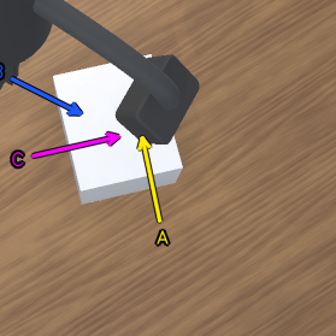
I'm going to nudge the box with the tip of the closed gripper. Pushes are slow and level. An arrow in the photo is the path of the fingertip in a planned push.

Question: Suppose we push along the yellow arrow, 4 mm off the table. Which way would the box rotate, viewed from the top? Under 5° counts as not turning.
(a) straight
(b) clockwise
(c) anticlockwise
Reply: c
